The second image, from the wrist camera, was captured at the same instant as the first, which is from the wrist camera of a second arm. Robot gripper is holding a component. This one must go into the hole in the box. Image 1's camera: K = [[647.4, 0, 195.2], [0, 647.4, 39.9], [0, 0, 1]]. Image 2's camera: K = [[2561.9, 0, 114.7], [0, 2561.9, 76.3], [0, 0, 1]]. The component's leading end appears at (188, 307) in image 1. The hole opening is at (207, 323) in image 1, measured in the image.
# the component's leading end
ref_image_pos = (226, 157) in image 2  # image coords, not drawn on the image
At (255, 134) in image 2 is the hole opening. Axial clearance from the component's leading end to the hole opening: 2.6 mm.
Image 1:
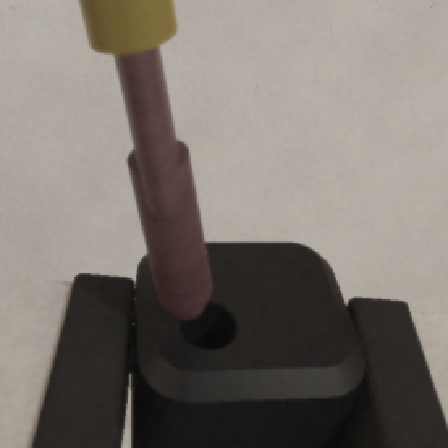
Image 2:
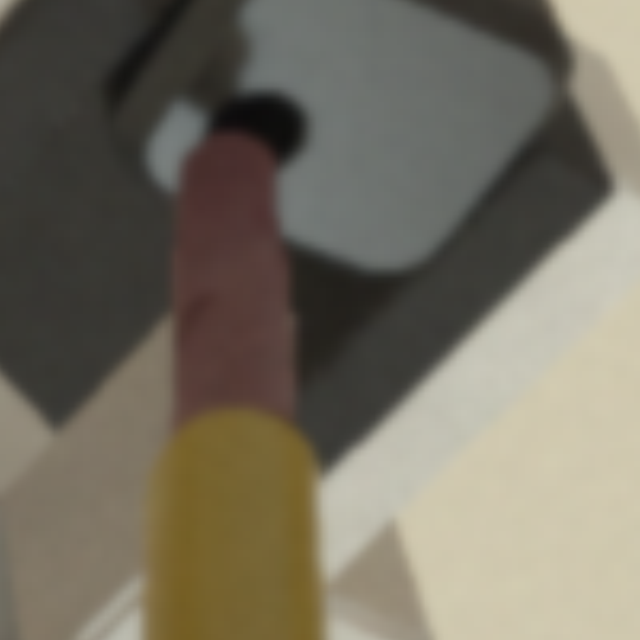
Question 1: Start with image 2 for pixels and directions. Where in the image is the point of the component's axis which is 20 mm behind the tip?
(229, 373)
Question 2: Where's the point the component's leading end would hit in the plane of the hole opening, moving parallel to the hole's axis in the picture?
(218, 126)
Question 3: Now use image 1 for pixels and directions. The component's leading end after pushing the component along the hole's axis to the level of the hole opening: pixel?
(186, 327)
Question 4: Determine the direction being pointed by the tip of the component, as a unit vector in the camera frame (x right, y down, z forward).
[0.14, 0.90, 0.42]
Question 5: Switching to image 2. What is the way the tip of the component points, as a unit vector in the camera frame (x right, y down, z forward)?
[0.03, -0.45, 0.89]
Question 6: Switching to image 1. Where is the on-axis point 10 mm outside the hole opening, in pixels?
(218, 244)
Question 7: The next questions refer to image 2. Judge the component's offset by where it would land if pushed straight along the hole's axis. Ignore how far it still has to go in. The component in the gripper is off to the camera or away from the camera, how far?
To the camera, 1.2 mm.
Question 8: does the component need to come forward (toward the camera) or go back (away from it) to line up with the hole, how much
back, 1.2 mm
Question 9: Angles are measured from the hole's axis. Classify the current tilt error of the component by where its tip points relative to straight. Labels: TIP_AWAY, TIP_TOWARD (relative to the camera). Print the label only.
TIP_AWAY
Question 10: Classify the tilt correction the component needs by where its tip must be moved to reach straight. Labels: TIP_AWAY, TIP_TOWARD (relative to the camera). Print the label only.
TIP_TOWARD
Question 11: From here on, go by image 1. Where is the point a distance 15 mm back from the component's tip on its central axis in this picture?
(162, 176)
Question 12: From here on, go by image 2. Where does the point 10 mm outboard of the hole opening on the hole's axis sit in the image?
(292, 257)
